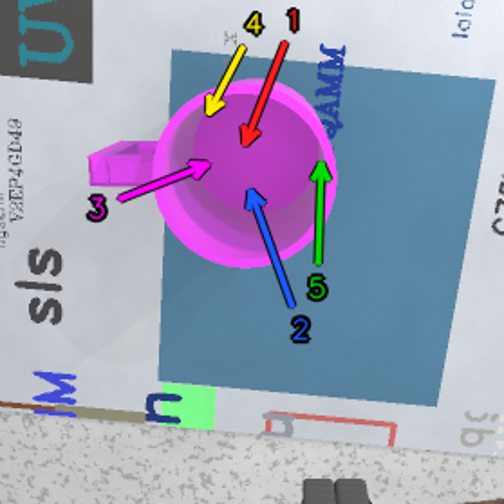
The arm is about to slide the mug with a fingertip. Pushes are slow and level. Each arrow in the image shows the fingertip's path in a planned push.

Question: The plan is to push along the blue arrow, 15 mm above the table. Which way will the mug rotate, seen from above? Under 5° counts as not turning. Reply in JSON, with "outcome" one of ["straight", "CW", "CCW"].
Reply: {"outcome": "straight"}
